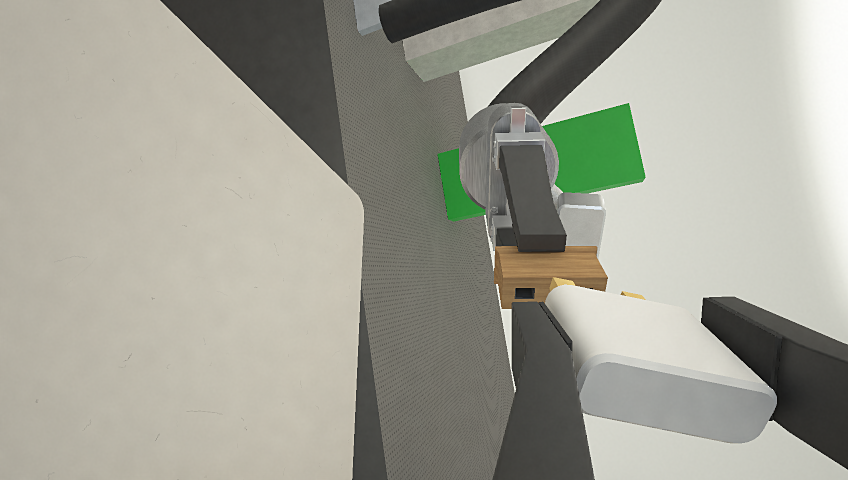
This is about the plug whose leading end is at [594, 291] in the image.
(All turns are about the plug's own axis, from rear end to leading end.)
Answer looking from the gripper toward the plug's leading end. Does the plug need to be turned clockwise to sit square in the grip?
no
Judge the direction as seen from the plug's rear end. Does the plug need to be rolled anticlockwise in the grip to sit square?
yes
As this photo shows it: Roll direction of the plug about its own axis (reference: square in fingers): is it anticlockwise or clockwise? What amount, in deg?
13 degrees clockwise
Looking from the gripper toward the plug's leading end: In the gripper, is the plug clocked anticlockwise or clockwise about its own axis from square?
clockwise
